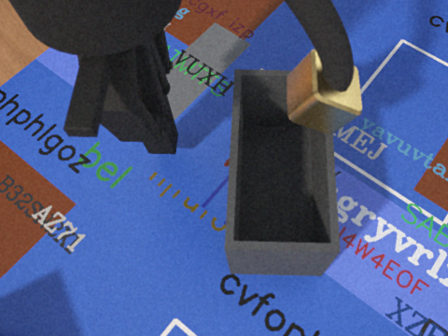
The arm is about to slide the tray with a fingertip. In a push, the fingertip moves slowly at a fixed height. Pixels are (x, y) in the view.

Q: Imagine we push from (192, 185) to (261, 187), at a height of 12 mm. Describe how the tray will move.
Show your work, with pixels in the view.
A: In the view, it goes mostly right.
The center of mass is at (278, 177). Projected to the push's height, it's at (277, 185).
The push's line passes through the center of mass.
Pushing right, through the center of mass, slides it with almost no turn.
Answer: It slides along with almost no turn.
